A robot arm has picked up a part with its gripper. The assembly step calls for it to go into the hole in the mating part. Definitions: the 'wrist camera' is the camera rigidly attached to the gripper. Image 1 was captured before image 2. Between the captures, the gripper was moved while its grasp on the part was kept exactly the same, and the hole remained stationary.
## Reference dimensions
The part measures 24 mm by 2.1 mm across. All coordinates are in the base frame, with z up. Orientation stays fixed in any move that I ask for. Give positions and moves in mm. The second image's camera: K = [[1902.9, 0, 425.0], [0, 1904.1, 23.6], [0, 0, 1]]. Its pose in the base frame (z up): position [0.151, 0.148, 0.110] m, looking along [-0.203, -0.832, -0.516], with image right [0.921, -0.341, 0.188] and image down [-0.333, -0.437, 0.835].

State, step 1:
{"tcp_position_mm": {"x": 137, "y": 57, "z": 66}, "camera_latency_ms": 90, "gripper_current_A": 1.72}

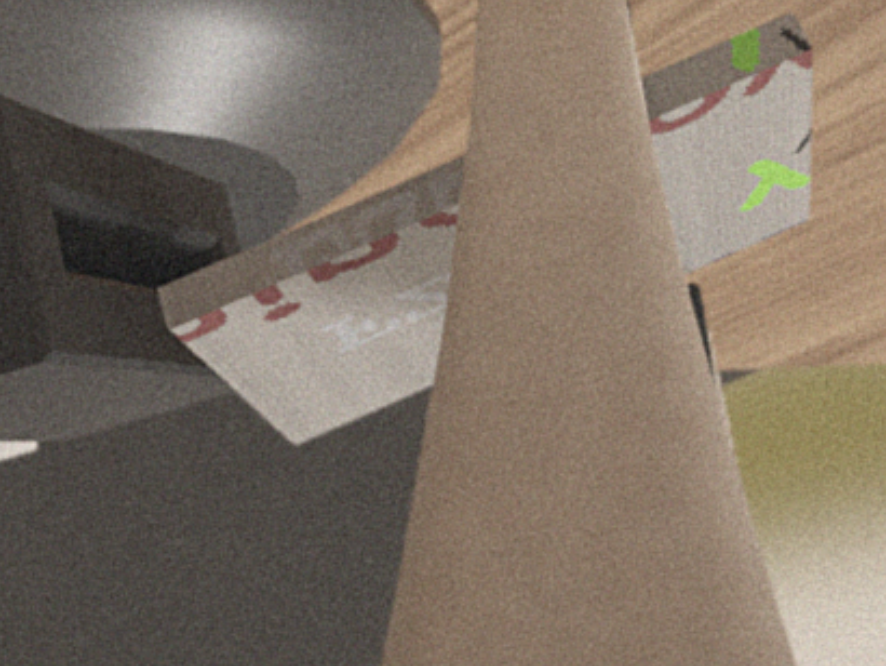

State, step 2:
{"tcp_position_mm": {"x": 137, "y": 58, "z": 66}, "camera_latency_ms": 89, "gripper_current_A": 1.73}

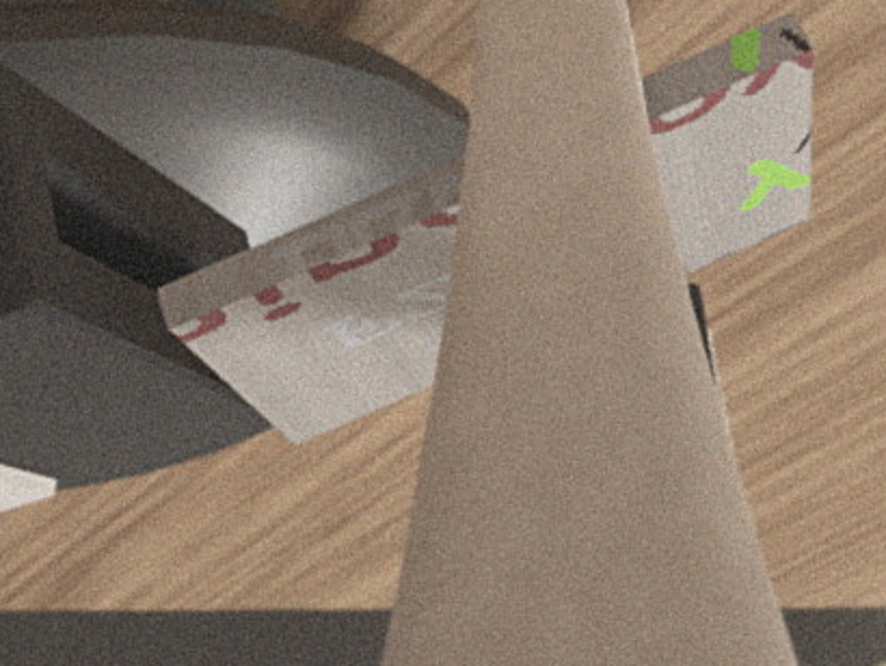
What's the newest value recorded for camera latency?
89 ms

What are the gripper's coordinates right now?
{"x": 137, "y": 58, "z": 66}
